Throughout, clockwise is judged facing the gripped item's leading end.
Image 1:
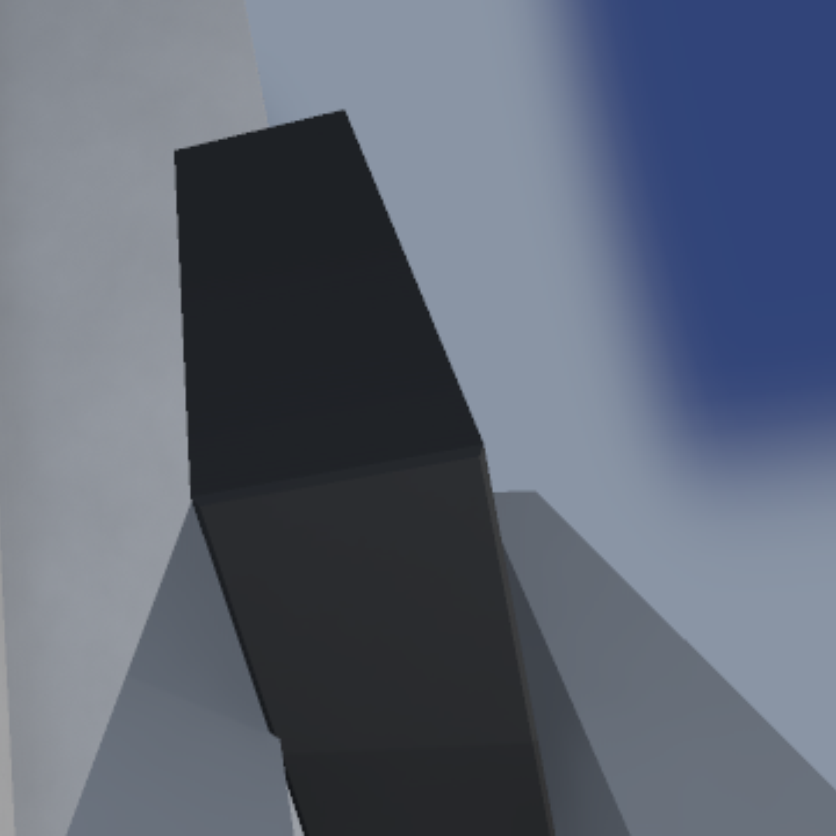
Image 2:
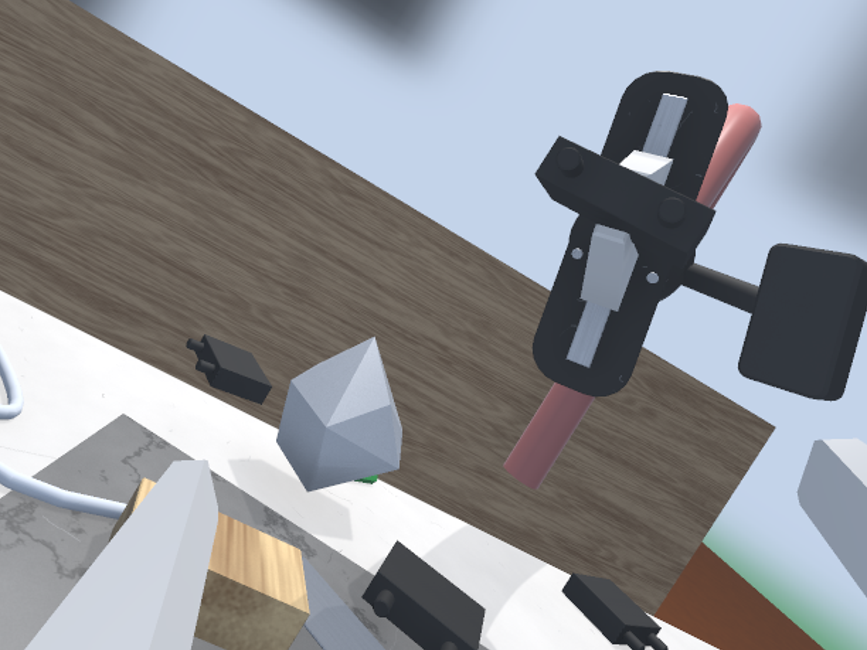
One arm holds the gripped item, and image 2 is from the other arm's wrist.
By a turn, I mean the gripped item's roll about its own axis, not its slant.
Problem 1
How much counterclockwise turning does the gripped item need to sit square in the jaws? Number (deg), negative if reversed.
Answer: 12
